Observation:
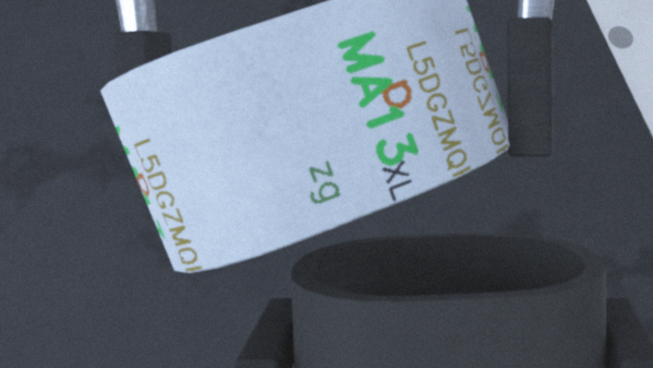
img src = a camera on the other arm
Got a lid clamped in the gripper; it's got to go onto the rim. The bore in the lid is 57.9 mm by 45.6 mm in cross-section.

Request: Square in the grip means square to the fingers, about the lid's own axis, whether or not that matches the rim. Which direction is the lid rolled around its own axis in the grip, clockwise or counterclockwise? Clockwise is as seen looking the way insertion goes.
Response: counterclockwise
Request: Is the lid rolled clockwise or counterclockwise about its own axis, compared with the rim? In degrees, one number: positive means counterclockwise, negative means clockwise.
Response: 6.9
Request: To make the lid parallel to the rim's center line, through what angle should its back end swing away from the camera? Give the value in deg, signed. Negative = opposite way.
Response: 0.4
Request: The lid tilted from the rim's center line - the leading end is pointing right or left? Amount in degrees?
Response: right, 18.7 deg
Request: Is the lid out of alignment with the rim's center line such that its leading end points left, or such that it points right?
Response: right
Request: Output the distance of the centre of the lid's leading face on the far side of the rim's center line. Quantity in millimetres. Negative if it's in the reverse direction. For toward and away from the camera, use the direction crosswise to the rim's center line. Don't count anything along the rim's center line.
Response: -3
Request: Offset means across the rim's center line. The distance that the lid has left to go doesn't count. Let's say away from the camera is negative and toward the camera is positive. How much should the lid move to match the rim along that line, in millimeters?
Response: -3 mm
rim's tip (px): [448, 261]
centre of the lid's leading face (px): [349, 196]
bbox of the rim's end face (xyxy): [291, 233, 606, 301]
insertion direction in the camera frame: [0.01, 1.00, 0.08]
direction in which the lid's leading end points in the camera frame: [0.33, 0.94, 0.11]
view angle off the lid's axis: 82.0 deg
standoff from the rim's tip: 13 mm
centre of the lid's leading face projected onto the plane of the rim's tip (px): [351, 269]
